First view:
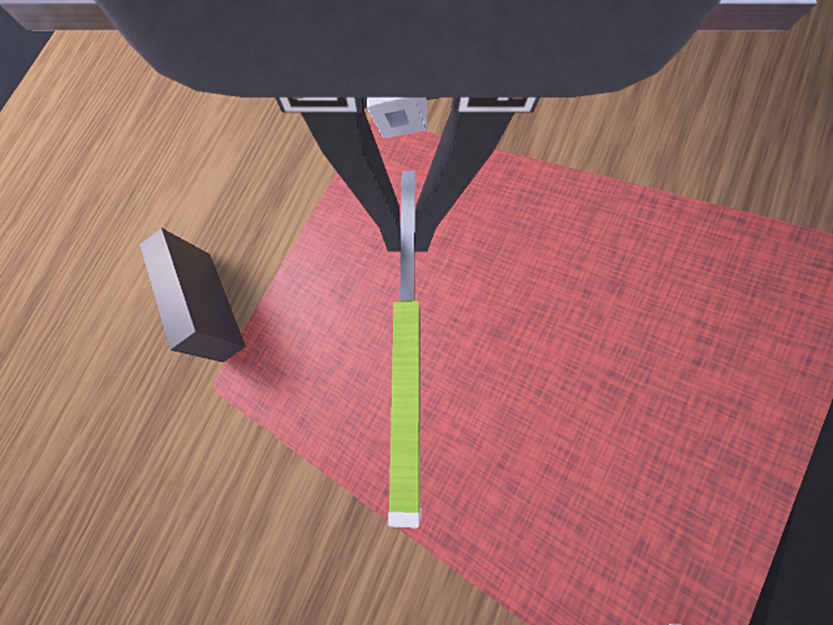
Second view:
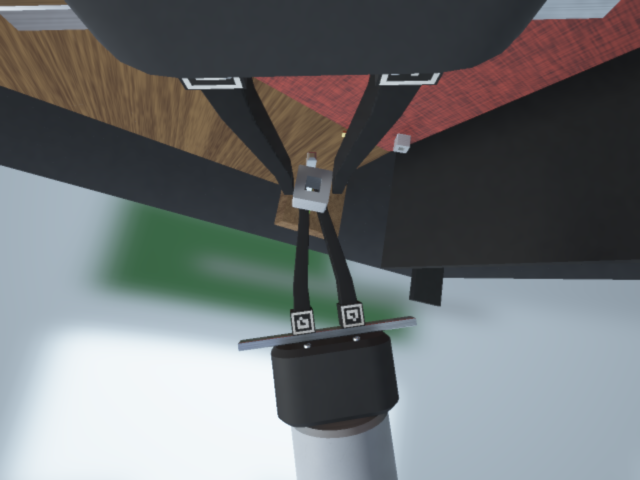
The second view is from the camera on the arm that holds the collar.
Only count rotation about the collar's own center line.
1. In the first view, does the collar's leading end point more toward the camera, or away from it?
toward
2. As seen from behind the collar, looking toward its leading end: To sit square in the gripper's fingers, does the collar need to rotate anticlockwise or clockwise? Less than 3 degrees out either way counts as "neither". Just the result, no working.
anticlockwise
